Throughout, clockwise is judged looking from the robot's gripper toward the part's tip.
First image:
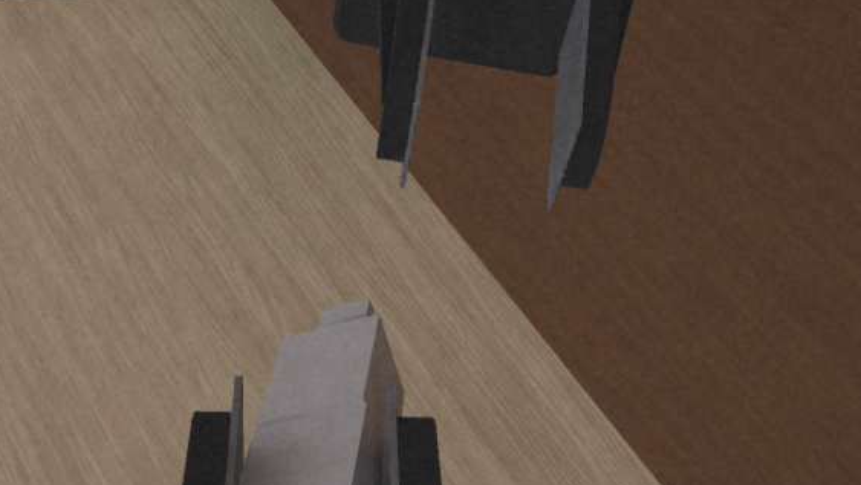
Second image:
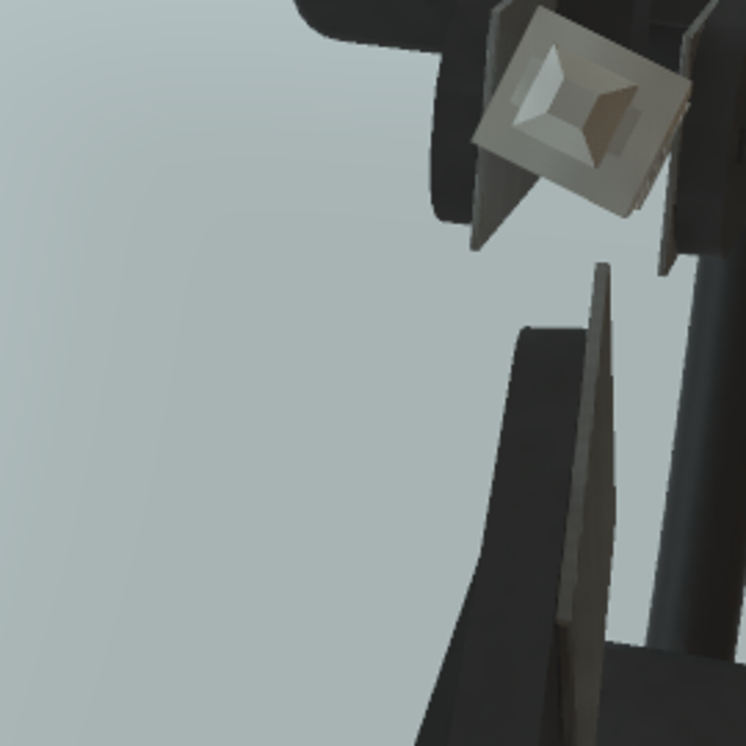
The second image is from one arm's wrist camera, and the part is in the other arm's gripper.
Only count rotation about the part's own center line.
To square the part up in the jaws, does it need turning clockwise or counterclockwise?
Clockwise
